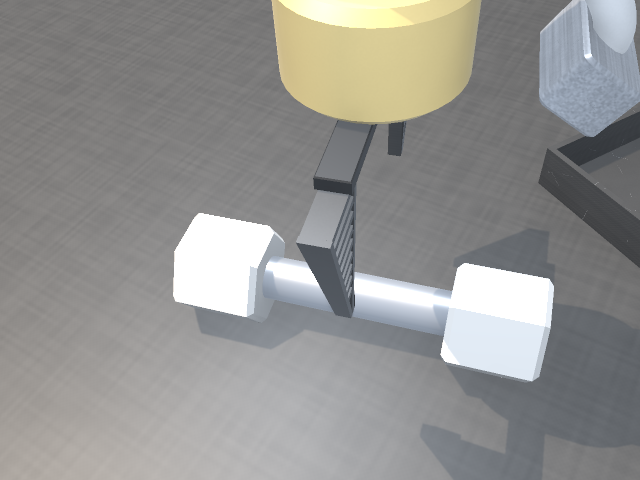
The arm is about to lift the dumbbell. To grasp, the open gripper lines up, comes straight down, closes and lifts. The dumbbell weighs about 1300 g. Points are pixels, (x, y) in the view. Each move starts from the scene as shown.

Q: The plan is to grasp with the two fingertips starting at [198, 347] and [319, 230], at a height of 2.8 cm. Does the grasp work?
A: No

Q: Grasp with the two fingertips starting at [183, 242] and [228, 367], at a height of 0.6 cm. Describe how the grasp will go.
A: It slips out as the fingers close.
